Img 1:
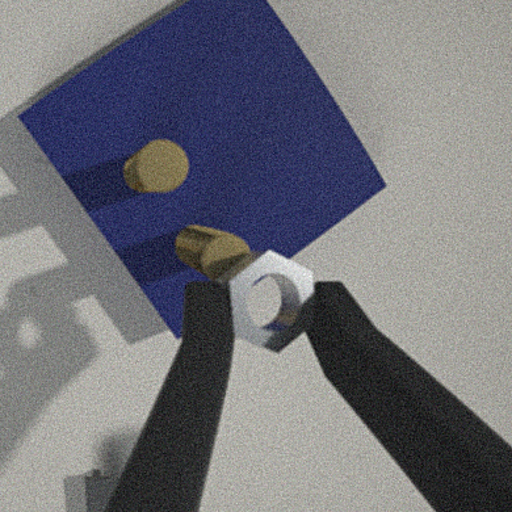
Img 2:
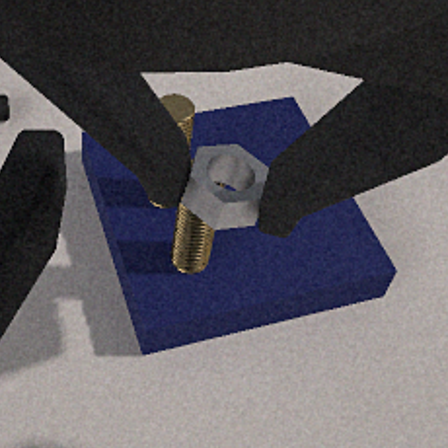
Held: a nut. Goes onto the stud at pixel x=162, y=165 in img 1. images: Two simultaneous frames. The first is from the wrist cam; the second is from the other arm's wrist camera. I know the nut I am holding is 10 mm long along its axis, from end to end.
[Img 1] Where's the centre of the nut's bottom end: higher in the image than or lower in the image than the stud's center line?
Lower
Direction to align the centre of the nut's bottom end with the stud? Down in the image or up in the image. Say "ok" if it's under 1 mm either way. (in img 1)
Up
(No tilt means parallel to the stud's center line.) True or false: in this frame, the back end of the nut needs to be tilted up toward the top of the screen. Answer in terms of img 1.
False
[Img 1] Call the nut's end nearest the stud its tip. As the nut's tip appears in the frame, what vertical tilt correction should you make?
Tip tilted up
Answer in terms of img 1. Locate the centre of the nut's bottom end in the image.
[256, 299]
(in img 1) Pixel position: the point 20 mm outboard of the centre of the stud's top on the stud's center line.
[176, 160]
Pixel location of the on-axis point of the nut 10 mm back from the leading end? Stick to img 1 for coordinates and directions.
[273, 302]
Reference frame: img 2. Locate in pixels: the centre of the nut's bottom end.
[220, 199]
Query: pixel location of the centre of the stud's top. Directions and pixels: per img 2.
[175, 106]
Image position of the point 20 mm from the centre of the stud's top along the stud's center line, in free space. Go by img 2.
[181, 54]
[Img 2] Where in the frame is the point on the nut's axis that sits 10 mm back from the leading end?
[230, 173]
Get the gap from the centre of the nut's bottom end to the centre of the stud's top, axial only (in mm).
1.7
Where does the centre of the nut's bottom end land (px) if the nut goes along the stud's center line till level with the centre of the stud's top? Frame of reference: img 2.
[219, 204]
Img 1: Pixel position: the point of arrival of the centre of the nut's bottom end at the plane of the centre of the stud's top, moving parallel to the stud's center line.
[254, 298]
